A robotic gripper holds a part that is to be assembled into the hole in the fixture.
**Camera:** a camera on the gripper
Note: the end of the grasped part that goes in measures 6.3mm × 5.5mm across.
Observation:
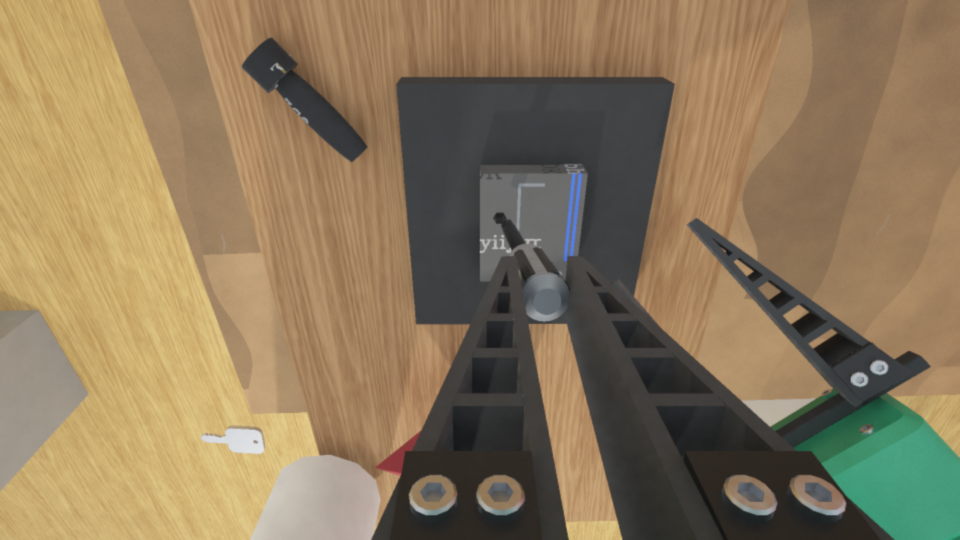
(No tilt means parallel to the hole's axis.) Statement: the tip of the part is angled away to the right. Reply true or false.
false
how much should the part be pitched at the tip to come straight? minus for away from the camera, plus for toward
+15°
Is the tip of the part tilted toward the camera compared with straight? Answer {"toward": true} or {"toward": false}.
{"toward": false}
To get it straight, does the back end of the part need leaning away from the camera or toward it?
Away from the camera
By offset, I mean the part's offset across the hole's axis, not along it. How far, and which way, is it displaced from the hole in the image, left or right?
3.2 mm right
